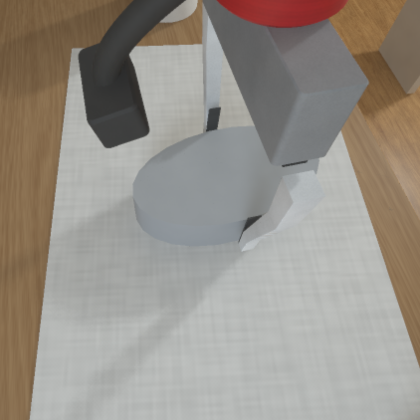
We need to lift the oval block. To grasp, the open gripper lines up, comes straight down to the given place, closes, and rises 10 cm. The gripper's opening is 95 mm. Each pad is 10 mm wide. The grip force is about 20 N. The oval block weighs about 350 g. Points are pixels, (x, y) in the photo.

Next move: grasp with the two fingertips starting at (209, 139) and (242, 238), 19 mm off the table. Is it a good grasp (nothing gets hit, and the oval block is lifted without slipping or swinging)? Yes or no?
Yes
